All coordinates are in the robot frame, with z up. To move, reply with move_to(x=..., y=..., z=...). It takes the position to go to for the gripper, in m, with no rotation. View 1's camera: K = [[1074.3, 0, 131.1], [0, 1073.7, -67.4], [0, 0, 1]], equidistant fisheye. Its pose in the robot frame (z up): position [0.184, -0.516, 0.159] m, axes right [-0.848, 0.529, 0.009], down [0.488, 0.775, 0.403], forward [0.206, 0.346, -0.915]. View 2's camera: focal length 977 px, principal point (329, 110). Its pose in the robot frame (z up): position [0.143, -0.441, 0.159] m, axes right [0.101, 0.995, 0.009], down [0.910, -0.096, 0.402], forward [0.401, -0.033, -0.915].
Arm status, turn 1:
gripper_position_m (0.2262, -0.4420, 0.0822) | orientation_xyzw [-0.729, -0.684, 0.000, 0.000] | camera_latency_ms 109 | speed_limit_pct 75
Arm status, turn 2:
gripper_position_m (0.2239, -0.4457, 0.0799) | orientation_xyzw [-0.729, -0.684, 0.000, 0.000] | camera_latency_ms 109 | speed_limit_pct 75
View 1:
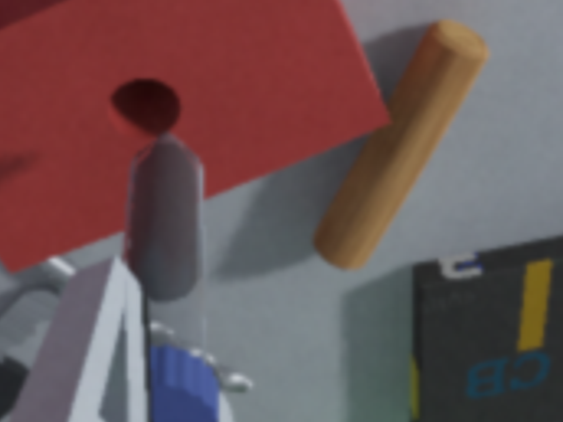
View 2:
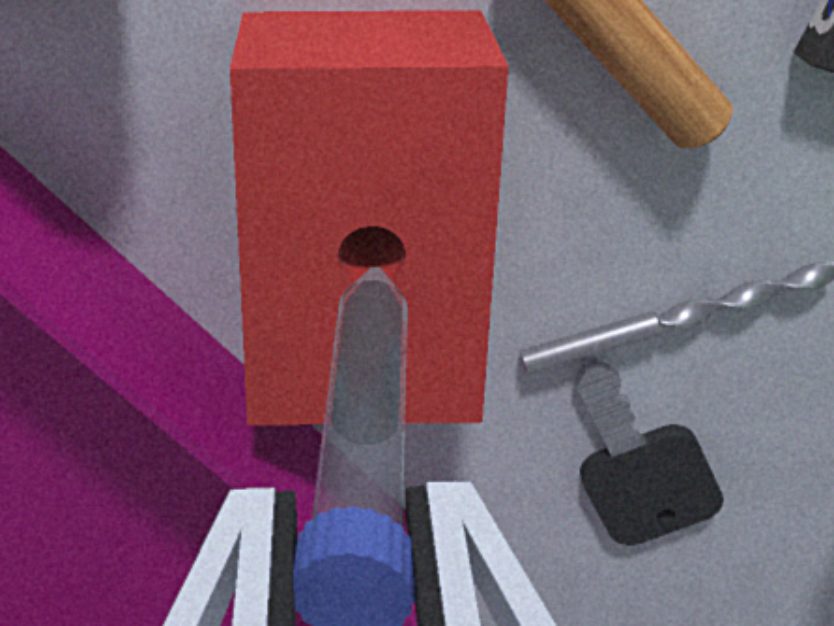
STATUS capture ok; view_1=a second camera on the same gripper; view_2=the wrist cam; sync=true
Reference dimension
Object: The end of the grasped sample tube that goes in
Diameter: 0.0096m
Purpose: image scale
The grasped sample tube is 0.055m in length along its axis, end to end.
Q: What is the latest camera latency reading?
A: 109 ms
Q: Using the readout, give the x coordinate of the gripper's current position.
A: 0.2239 m
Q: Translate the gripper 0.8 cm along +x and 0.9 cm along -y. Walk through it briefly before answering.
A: Now at (0.2239, -0.4457, 0.0799)
Move by (0.0080, -0.0090, 0.0000)
x: 0.2239 + 0.0080 = 0.2319
y: -0.4457 - 0.0090 = -0.4547
z: 0.0799 + 0.0000 = 0.0799
Answer: move_to(x=0.2319, y=-0.4547, z=0.0799)
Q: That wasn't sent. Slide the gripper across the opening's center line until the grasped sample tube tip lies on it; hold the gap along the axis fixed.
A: move_to(x=0.2272, y=-0.4461, z=0.0799)
